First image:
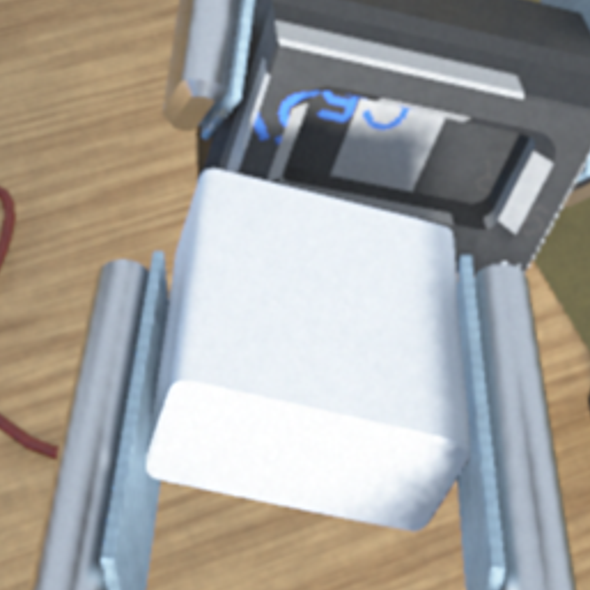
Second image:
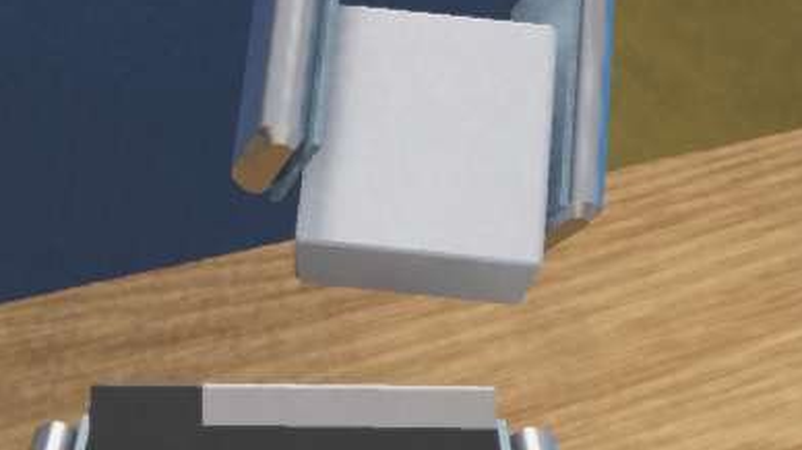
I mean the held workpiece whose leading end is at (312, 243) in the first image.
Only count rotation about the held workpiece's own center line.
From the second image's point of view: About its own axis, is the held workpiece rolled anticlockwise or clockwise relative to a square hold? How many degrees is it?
Anticlockwise, 17 degrees
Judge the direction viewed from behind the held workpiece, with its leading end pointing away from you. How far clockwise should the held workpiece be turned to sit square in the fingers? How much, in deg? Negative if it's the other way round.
-17
